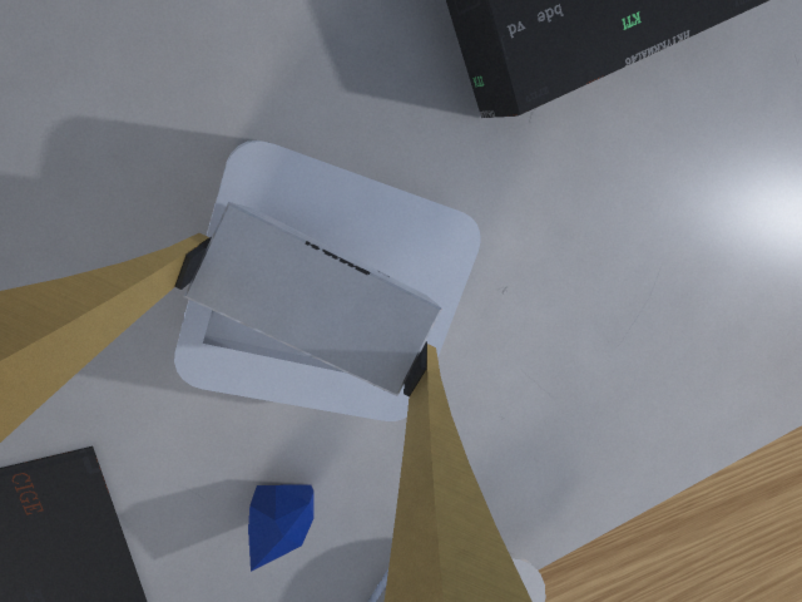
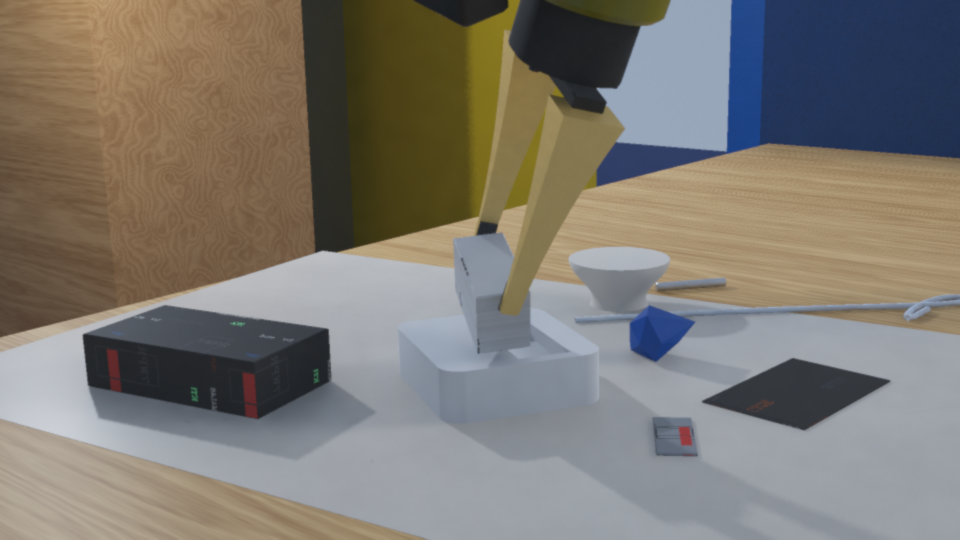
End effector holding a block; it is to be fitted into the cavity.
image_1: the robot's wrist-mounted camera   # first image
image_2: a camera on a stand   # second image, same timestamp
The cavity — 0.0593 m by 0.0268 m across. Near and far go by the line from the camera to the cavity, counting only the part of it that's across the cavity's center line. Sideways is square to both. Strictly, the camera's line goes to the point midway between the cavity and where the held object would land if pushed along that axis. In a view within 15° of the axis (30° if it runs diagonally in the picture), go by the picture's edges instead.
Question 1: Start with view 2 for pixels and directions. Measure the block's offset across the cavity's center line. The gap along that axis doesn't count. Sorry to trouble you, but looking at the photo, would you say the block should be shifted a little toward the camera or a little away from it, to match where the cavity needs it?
away

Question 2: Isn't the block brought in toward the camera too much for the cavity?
Yes

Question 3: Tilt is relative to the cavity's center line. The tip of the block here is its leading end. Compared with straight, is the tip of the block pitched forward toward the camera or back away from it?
The tip is pitched back away from the camera.

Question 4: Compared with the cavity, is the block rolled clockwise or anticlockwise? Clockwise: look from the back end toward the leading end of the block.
Clockwise

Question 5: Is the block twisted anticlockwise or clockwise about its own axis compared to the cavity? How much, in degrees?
Clockwise, 9 degrees
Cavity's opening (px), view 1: [305, 325]
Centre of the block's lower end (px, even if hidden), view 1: [323, 290]
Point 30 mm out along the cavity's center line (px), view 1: [319, 361]
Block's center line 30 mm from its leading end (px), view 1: [316, 302]
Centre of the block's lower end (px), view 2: [491, 318]
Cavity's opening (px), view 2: [521, 338]
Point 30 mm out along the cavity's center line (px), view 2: [521, 279]
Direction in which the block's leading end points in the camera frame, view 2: [0.03, 0.86, 0.50]
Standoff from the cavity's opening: 12.3 mm
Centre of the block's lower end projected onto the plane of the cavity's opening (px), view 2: [491, 342]
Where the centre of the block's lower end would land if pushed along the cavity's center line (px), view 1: [317, 279]

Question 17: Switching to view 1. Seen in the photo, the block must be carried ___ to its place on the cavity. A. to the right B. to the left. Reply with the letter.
B

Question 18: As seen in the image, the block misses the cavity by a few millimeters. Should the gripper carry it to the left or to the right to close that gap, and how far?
To the left, 10.0 mm

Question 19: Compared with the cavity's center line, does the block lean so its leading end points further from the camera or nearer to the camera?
Further

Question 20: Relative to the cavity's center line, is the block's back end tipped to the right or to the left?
Left
